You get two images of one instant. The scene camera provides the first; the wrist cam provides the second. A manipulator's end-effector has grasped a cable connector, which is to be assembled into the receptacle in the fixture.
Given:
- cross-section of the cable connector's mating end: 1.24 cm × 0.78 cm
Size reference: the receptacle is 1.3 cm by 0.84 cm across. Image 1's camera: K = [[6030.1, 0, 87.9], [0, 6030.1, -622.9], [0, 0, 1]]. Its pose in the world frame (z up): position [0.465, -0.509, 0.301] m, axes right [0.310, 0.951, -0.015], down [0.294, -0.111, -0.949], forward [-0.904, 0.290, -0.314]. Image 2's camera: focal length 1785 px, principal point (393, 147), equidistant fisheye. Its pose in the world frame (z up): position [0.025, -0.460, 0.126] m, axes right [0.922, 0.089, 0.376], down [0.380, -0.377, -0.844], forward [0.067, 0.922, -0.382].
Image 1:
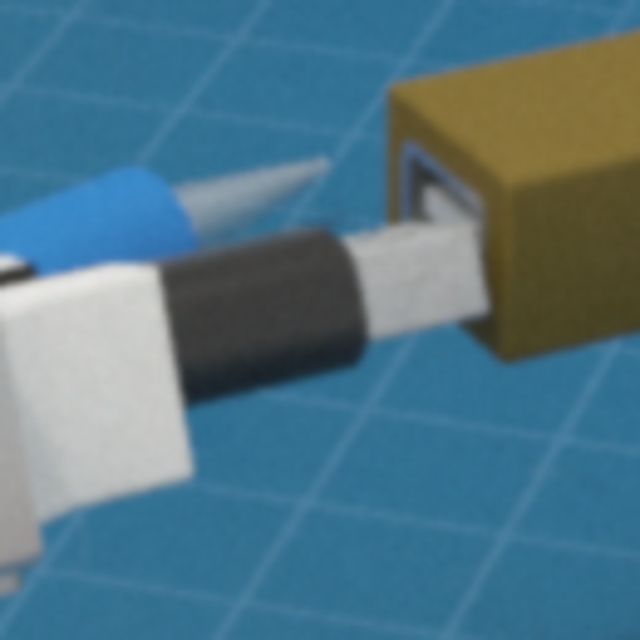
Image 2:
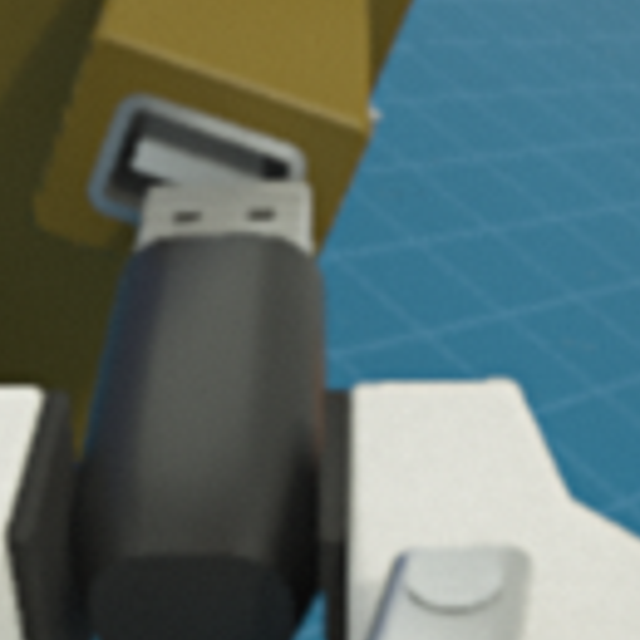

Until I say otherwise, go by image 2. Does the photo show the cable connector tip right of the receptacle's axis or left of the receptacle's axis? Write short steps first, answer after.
Tip at (230, 227), receptacle at (196, 180)
Gap along the axis ≈ 1.3 mm
Pushed straight in, it lands at (231, 220)
Its miss has a component of 40.8 px right
Scale that way ≈ 12.85 px/mm
Offset = 40.8 / 12.85 = 3.2 mm
Answer: right

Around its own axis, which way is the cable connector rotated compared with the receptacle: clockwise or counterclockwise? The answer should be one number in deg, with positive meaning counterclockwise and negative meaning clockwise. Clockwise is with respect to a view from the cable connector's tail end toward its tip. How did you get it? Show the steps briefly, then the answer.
Across its tip, its midline runs from (151, 229) to (310, 225)
Matched to the receptacle, that would run from (155, 201) to (305, 253)
So it's rolled about 23° counterclockwise
Answer: 23

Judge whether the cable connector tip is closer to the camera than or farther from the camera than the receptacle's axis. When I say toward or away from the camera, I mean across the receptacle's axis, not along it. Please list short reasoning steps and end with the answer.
Image 2: tip at (230, 227), receptacle at (196, 180)
Image 1: tip at (450, 267), receptacle at (443, 223)
Let g be the gap along the axis, d the offset away from image 2's camera, and s the offset to the right in image 2
s ≈ 3.2 mm
In image 2 it looks 3.2 mm out along the axis: 0.44 g + 0.9 d - 0.02 s = 3.2
In image 1 it looks 0.3 mm out along the axis: 0.91 g + 0.13 d - 0.4 s = 0.3
Solving: g = 1.3 mm, d = 3.0 mm
Answer: farther
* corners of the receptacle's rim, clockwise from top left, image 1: (408, 150), (479, 209), (479, 297), (408, 237)
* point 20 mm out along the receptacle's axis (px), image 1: (237, 270)
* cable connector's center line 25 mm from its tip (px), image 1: (192, 329)
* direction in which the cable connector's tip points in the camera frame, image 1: [0.90, -0.15, 0.41]
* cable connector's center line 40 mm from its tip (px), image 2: (198, 546)
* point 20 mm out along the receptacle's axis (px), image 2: (174, 309)
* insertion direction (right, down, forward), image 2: [-0.02, -0.42, 0.91]
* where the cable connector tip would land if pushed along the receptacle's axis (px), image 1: (464, 264)
